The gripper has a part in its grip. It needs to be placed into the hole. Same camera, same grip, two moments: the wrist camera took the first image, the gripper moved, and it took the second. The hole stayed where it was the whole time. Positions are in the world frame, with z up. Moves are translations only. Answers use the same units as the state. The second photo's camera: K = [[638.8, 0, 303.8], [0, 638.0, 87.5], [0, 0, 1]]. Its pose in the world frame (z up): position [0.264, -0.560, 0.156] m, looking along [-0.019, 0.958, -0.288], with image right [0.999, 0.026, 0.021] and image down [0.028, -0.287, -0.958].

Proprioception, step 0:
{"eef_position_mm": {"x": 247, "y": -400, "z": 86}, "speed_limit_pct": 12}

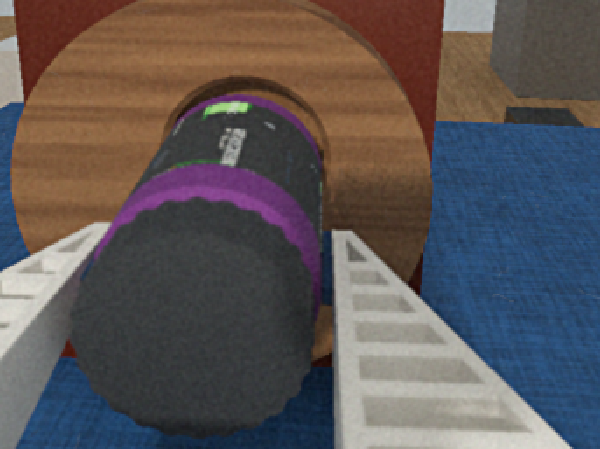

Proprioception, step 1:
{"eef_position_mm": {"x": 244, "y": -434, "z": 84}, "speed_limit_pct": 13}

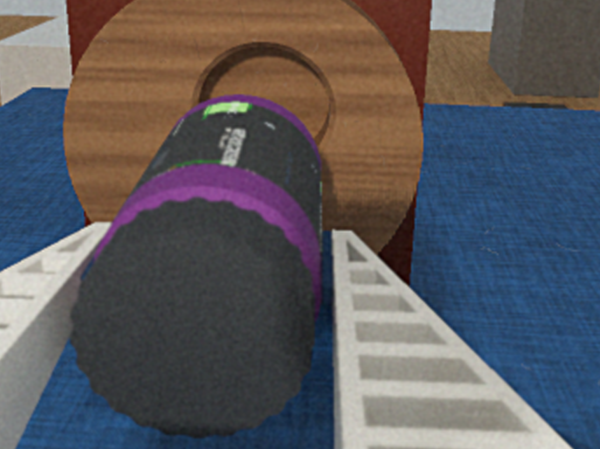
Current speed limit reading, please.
13%
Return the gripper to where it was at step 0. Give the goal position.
{"x": 247, "y": -400, "z": 86}
